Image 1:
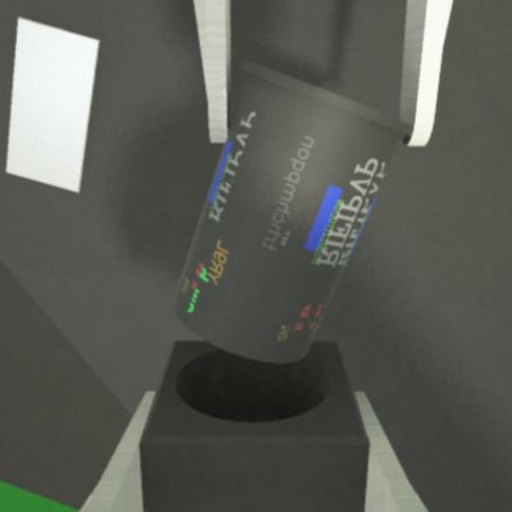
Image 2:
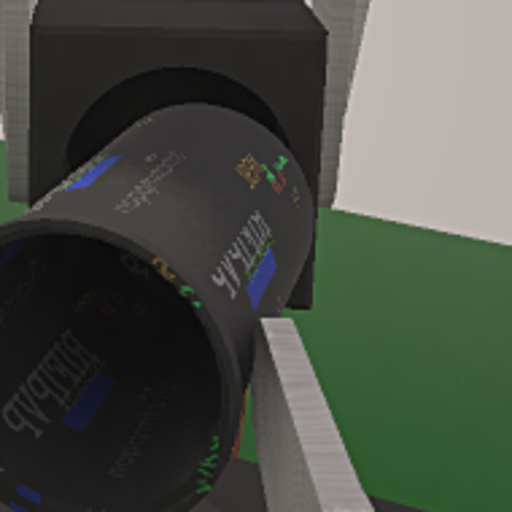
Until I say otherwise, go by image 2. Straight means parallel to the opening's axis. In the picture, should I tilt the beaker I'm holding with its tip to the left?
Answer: Yes
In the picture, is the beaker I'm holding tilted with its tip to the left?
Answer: No
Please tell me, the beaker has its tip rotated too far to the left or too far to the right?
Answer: Too far to the right.
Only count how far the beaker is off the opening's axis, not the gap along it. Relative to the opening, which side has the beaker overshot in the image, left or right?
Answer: Right
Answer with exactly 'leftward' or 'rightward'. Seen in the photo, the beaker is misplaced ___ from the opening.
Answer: rightward
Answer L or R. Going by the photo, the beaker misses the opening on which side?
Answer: R
